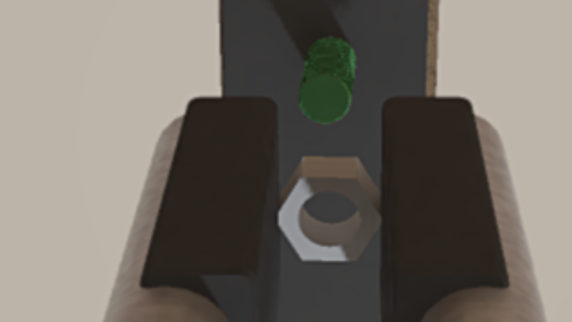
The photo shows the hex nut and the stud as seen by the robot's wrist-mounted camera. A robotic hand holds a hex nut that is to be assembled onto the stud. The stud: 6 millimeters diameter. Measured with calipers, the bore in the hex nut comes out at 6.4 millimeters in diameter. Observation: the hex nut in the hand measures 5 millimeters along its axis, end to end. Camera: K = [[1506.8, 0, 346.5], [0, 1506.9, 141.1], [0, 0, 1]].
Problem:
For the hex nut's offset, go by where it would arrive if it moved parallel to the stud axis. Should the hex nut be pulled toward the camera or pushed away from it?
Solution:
pulled
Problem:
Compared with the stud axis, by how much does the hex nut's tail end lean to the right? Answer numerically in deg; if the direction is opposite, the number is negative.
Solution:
1
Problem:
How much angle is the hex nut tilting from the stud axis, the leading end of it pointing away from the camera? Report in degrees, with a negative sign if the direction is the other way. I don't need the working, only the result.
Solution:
-1
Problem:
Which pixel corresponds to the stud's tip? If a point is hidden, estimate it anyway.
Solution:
(324, 99)
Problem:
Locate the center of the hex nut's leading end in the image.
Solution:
(331, 196)
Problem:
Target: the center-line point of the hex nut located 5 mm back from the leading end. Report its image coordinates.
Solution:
(329, 219)
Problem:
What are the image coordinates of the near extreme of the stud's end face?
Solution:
(328, 75)
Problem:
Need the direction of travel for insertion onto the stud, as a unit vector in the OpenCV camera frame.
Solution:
[0.05, -0.40, 0.92]
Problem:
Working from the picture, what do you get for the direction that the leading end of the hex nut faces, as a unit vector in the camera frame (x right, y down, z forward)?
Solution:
[0.03, -0.42, 0.91]
